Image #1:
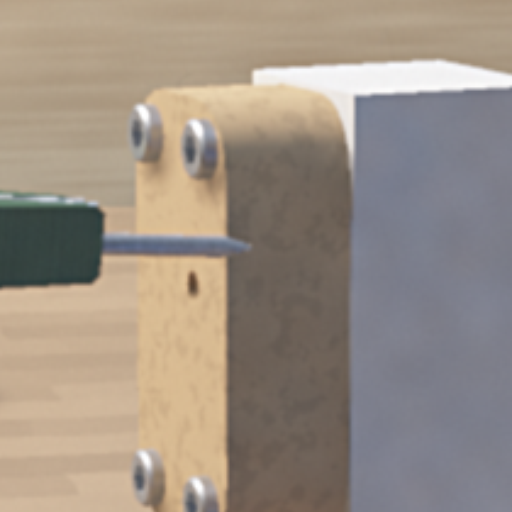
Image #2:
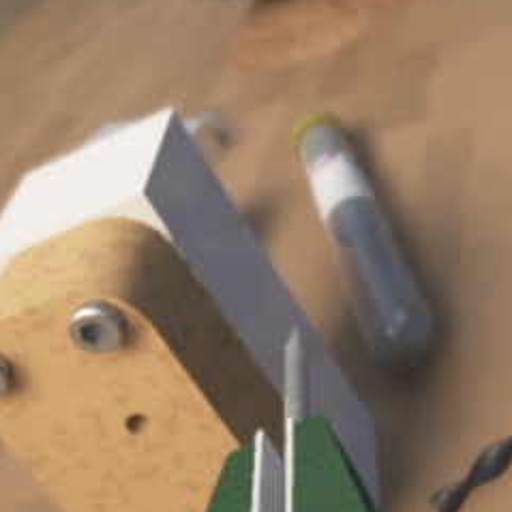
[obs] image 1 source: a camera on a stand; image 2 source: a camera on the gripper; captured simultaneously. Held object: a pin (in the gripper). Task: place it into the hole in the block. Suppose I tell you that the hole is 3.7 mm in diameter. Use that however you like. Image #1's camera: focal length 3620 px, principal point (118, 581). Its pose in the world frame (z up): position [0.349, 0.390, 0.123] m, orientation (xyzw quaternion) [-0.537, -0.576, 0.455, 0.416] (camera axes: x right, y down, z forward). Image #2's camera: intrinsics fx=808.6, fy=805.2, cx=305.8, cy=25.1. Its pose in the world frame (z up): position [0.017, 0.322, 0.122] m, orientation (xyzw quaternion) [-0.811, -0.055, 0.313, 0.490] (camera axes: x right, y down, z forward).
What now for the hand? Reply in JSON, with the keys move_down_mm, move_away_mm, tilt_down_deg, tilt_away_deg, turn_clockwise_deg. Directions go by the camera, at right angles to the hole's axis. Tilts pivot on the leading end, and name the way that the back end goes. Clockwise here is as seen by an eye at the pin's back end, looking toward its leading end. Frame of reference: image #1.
{"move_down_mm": 3.9, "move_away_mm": 28.7, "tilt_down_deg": 4, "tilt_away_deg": 5, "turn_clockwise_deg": 0}

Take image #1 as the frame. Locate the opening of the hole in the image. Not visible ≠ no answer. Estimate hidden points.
(192, 286)

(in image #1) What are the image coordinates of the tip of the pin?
(250, 247)

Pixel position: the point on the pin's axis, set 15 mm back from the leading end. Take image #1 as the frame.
(127, 244)

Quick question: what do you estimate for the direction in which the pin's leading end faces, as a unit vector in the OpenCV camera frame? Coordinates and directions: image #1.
[0.90, -0.02, 0.44]

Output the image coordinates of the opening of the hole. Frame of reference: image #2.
(139, 424)

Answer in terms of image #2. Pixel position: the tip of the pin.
(297, 327)

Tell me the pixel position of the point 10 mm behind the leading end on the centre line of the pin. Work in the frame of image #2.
(297, 387)

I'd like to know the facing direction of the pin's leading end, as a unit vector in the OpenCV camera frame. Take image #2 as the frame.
[-0.02, -0.26, 0.97]

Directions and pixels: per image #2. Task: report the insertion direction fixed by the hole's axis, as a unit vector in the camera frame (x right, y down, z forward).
[0.01, -0.37, 0.93]

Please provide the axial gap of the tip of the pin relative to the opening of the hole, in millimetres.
4 mm

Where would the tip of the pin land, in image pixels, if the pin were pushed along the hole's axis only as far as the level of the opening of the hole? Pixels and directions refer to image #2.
(298, 300)

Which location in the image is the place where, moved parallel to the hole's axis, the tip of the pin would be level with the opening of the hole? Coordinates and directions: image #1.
(288, 244)

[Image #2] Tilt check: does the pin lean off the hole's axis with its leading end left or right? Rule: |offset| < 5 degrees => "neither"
neither

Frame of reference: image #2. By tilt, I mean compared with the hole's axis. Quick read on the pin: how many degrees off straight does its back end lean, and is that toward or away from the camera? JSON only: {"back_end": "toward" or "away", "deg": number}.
{"back_end": "toward", "deg": 7}
